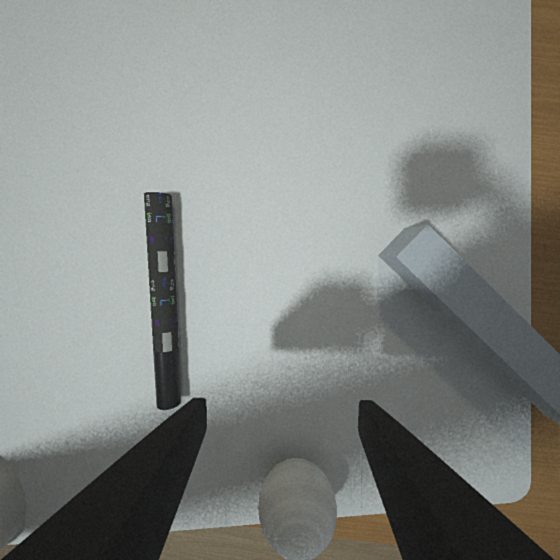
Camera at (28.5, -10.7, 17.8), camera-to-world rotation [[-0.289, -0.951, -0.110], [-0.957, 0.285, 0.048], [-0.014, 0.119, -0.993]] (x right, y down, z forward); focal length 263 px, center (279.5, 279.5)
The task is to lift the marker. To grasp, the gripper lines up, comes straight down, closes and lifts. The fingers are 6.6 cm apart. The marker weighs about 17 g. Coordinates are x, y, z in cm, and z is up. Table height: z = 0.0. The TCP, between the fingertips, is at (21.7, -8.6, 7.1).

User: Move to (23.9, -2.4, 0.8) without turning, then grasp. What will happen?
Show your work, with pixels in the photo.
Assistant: Open fingertips: (136, 349) and (234, 350)
Their height above the table: 0.8 cm
Way in: clear.
The fingers overlap it by 0.8 cm from their tips.
Width at the pads: 1.7 cm
Once gripped, the pads press on it head-on.
Weight: about 17 g
Center of mass: (163, 304), 3.1 cm horizontally from the middle of where it's gripped
The pads can hold that.
Answer: It's held firmly, and lifts cleanly.

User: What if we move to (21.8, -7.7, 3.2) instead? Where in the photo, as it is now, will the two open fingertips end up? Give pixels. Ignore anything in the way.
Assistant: (210, 373) and (324, 375)

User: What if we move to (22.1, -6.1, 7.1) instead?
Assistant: (151, 417) and (301, 420)

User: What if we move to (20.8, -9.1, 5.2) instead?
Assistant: (233, 401) and (362, 403)

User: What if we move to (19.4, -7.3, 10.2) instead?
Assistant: (165, 543) and (365, 547)

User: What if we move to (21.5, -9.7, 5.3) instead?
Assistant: (238, 388) and (371, 390)

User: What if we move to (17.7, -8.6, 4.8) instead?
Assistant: (242, 452) and (365, 454)

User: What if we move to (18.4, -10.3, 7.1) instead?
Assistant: (266, 467) and (414, 470)
